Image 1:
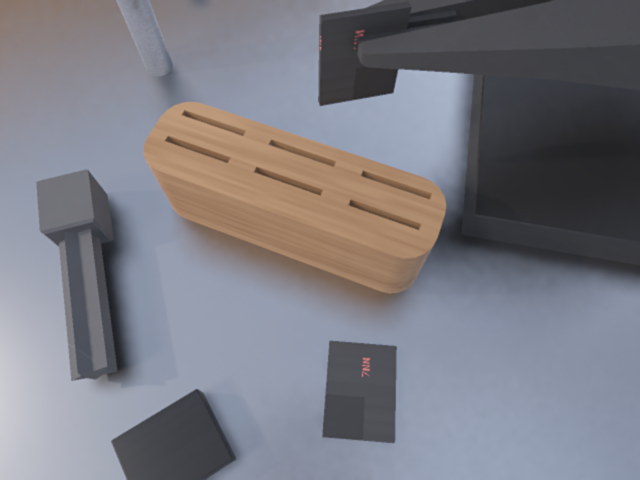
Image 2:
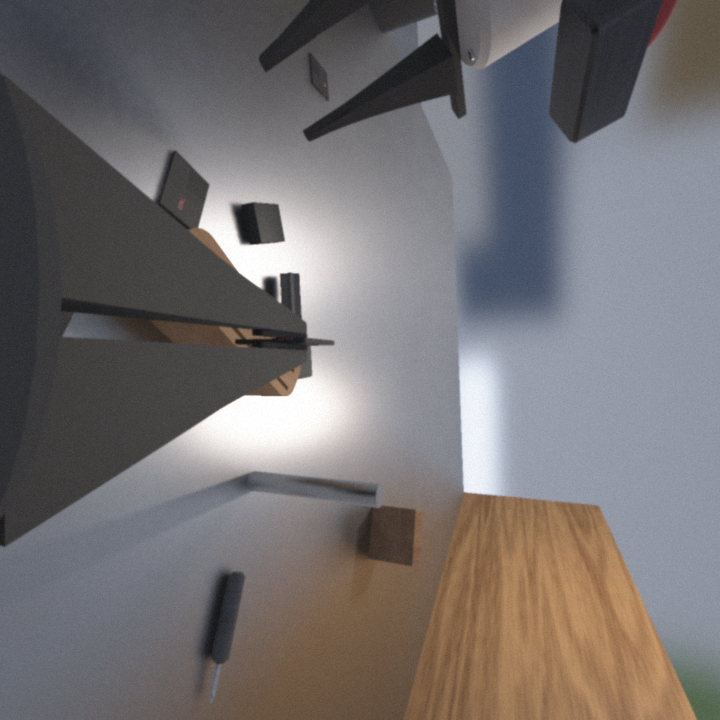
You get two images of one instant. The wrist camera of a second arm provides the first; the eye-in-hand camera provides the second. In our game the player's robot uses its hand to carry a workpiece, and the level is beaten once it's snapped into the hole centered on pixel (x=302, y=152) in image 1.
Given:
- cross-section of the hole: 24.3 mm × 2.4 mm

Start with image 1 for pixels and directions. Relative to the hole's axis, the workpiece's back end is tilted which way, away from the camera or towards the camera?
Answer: away

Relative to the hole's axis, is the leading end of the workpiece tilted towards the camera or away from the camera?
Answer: towards

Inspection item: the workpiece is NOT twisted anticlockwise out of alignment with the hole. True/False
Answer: False

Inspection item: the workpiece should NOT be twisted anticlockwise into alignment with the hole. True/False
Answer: True

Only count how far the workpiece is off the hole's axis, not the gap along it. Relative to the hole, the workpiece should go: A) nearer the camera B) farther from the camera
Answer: A

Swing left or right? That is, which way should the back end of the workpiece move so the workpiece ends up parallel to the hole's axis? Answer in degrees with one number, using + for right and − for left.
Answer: -0.5

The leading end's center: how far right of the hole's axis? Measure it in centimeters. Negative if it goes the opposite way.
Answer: 1.72

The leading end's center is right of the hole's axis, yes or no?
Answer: yes
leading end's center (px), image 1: (356, 97)
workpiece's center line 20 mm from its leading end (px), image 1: (361, 47)
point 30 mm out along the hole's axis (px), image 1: (298, 92)
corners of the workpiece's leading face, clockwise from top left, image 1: (318, 101), (391, 88), (393, 93), (319, 106)
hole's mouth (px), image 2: (244, 339)
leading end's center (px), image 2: (253, 343)
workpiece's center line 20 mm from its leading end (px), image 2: (294, 342)
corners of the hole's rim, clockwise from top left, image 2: (231, 321), (258, 352), (256, 356), (229, 325)
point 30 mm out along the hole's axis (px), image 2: (298, 337)
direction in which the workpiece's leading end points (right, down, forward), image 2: [-0.92, 0.00, 0.38]
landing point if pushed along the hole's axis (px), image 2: (217, 344)
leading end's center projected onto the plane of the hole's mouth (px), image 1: (352, 135)
